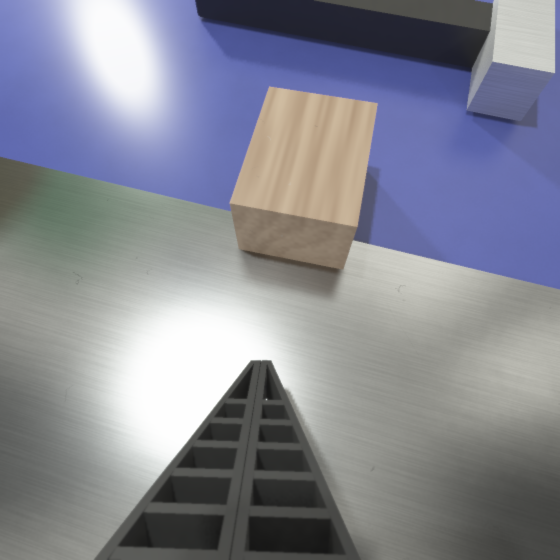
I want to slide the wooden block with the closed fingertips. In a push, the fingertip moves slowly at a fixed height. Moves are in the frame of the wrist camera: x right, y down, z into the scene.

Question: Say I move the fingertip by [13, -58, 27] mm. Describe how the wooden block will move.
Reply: It slides along with almost no turn.

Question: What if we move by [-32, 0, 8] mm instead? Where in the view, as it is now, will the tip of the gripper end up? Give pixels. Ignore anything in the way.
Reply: [170, 370]
